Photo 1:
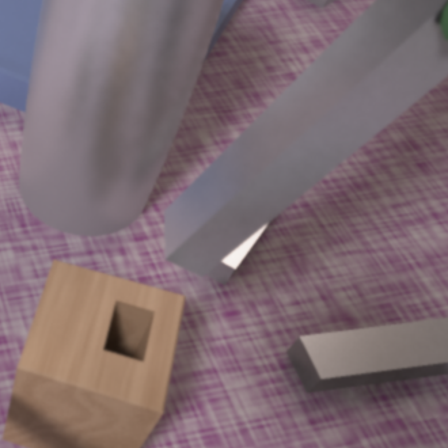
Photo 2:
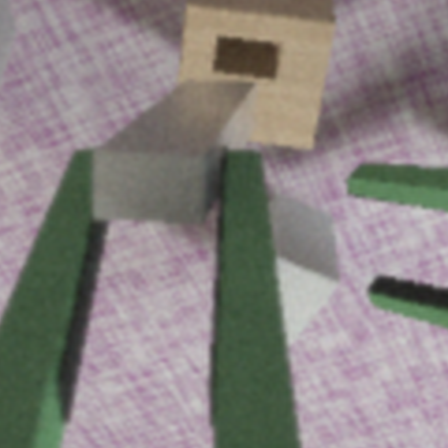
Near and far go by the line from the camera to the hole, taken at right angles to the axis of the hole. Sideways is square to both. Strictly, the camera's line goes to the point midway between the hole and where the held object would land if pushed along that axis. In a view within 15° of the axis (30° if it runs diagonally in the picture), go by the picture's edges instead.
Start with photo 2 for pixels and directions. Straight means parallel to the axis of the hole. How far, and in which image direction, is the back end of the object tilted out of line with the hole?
5.9° to the left
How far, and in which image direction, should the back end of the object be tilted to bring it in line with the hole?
5.9° to the right
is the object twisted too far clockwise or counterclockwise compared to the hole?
counterclockwise
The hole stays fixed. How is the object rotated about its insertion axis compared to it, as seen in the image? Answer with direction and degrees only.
counterclockwise 7.5 degrees
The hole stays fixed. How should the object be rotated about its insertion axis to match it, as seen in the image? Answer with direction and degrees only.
clockwise 7.5 degrees
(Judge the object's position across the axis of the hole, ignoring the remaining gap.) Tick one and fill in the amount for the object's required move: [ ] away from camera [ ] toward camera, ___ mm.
Away from camera, 3 mm
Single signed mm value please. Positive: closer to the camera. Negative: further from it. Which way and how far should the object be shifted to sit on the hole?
-3
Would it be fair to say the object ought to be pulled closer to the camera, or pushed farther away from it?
pushed
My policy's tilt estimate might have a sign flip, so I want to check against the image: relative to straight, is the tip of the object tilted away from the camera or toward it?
The tip is tilted away from the camera.
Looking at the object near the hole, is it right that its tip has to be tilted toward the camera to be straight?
Yes
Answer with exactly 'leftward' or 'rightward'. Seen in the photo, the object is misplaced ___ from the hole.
leftward
